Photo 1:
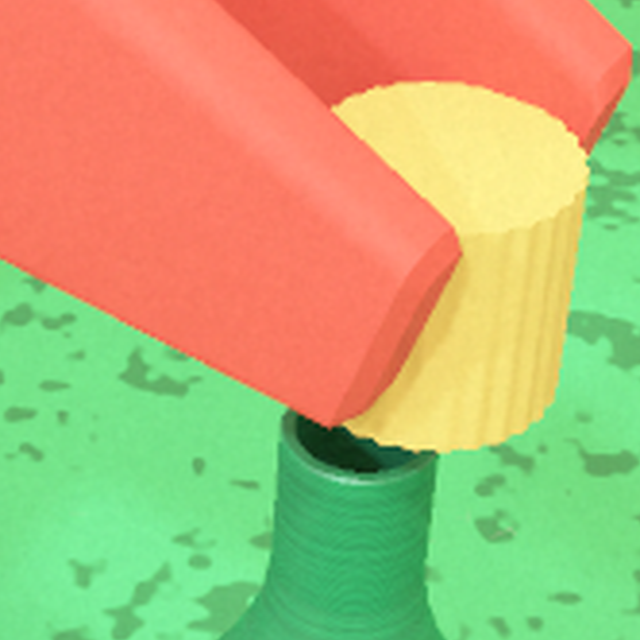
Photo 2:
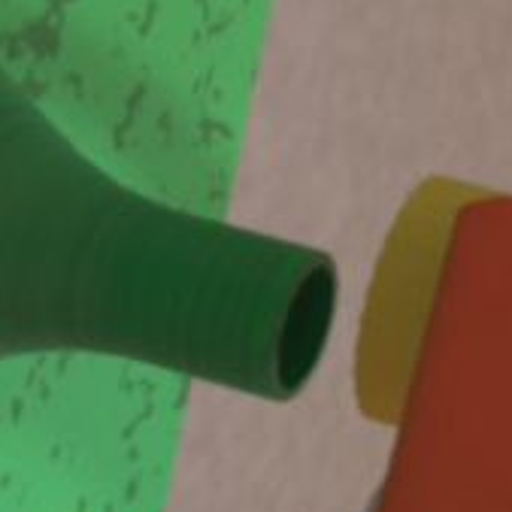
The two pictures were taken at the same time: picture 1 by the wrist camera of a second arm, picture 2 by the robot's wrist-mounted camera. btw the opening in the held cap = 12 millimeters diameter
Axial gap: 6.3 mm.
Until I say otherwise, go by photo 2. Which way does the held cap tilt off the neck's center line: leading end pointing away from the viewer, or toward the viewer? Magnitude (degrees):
0°
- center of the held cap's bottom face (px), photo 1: [424, 367]
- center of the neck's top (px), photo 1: [360, 429]
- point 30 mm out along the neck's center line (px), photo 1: [394, 52]
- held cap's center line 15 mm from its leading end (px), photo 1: [445, 180]
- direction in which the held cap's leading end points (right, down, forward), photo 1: [-0.04, 0.81, 0.58]
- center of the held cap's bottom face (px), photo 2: [405, 297]
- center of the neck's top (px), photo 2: [306, 327]
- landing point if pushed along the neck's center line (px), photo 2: [322, 273]
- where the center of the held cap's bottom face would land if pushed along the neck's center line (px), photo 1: [416, 439]
